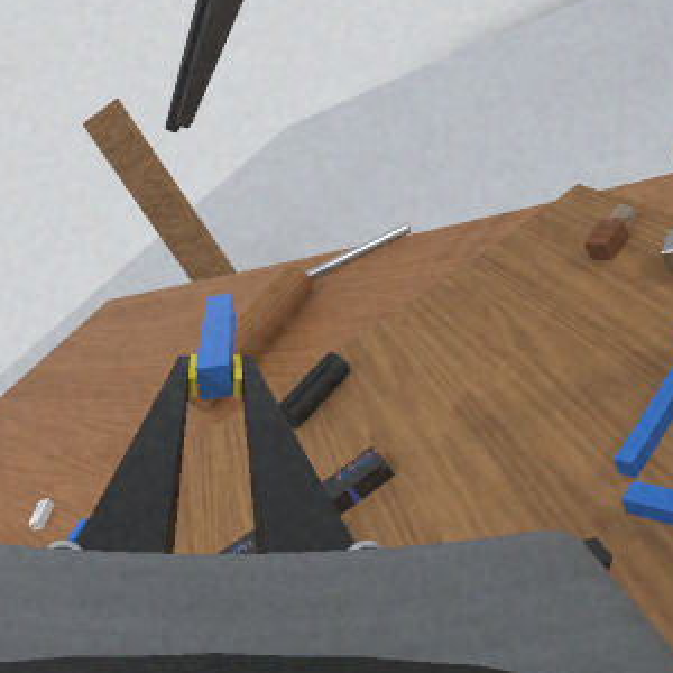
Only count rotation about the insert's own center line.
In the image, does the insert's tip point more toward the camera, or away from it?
away

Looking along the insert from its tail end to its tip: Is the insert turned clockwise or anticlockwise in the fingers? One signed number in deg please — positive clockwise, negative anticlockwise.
-10
